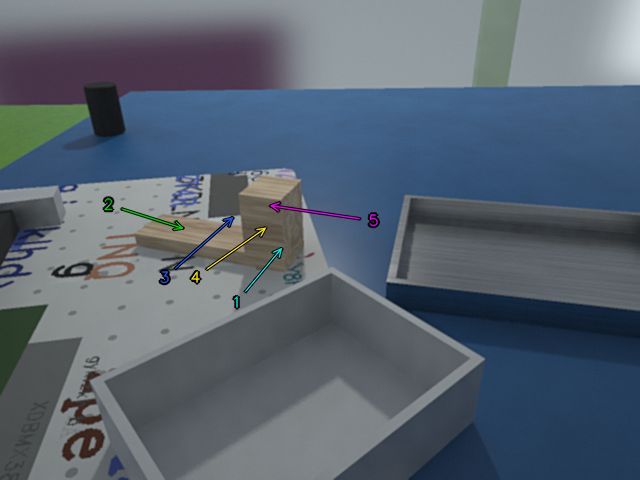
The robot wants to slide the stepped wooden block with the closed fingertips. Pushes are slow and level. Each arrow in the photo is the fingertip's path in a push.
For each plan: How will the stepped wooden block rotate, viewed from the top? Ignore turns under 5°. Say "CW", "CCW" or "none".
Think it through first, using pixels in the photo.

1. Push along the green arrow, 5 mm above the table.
Center of mass: [244, 228]
Path: [122, 209] to [182, 228]
Looking along the push, its line passes 3 mm right of the center of mass.
That leaves almost no lever to turn it.
Answer: none
